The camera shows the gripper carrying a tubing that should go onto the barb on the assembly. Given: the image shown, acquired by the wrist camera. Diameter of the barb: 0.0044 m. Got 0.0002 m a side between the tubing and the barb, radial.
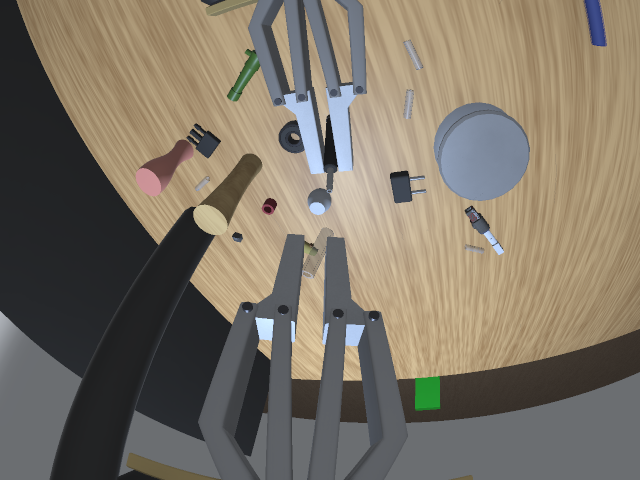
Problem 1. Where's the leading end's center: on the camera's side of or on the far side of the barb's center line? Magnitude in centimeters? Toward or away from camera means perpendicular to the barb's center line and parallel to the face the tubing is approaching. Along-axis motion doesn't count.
Far side, 0.7 cm
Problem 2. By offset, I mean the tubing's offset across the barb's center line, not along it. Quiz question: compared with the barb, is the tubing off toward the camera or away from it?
Away from it
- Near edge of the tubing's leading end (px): (328, 227)
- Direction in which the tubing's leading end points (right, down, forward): [0.39, -0.77, 0.51]
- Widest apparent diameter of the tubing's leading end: 14 px
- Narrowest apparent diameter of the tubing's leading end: 7 px
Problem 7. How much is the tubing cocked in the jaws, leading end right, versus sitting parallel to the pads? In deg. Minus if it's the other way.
20
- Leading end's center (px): (327, 231)
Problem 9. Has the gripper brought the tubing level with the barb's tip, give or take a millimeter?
No
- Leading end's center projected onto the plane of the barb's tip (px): (329, 198)
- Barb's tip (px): (329, 191)
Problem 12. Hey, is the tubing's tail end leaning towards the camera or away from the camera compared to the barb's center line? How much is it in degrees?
Towards, 5 degrees
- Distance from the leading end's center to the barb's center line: 0.7 cm
